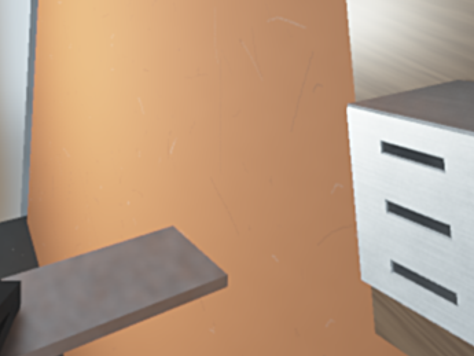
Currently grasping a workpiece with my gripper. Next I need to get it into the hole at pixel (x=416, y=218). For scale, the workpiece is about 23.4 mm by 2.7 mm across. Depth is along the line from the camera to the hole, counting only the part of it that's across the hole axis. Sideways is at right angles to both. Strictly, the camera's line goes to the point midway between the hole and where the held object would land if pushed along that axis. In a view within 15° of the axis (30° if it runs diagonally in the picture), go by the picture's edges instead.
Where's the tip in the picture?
[199, 253]
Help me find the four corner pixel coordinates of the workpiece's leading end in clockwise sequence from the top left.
[173, 225], [228, 274], [228, 286], [173, 235]
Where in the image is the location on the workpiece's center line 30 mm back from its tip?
[68, 300]
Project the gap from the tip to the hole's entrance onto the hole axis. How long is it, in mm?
65.2 mm
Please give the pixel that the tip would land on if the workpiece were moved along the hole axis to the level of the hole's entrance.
[411, 185]
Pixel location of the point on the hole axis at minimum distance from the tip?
[202, 295]
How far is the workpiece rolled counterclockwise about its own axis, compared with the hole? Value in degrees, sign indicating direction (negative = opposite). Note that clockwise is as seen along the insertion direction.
-9
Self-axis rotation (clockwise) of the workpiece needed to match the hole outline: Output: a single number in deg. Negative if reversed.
-9
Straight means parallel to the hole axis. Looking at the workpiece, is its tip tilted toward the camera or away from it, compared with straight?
away
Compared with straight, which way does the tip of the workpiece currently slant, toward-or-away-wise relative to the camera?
Away from the camera
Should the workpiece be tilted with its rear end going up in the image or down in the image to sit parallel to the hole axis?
Up
